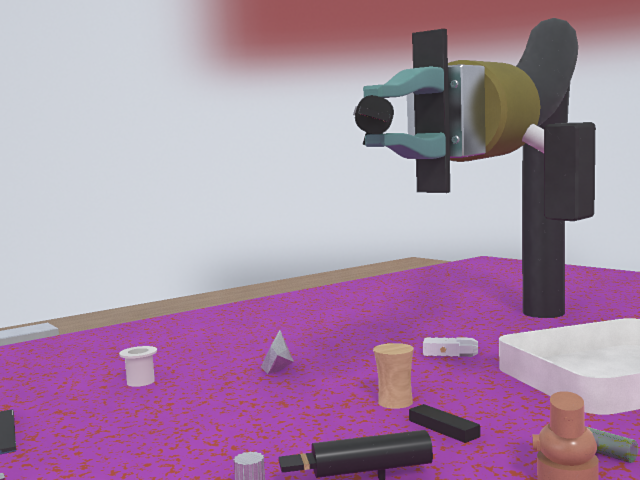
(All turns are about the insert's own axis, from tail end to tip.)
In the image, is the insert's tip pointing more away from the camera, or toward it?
Toward
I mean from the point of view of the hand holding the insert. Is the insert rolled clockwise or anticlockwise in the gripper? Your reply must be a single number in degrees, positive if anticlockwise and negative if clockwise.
19
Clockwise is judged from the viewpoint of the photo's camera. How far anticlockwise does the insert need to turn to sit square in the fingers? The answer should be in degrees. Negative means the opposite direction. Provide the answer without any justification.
19
